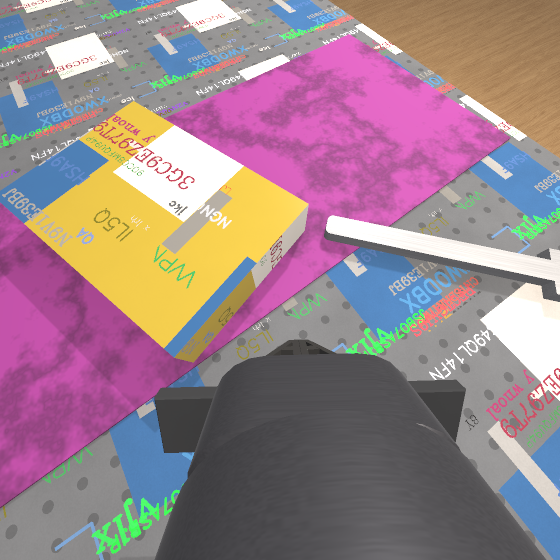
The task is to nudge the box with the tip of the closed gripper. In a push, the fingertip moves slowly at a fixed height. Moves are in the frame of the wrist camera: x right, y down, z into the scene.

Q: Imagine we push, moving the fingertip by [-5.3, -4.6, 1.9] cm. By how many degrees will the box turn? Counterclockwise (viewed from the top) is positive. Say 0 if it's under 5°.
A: 0

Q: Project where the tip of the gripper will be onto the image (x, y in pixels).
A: [210, 264]

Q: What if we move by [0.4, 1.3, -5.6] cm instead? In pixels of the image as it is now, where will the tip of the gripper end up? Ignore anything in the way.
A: [322, 434]

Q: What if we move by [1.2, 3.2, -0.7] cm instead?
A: [322, 413]
